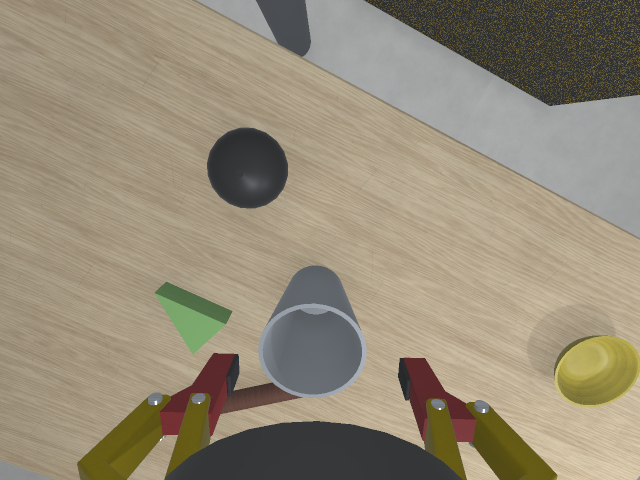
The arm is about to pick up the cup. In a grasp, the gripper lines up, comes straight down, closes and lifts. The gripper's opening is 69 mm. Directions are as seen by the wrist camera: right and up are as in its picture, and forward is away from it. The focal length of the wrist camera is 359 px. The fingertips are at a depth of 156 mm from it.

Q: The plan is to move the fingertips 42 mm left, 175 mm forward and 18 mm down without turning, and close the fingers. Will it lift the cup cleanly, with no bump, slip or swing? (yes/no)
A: yes

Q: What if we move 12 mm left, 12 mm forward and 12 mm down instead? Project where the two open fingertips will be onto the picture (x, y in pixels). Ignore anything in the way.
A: (218, 380) and (367, 384)

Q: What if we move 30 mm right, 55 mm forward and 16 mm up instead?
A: (310, 303) and (428, 305)
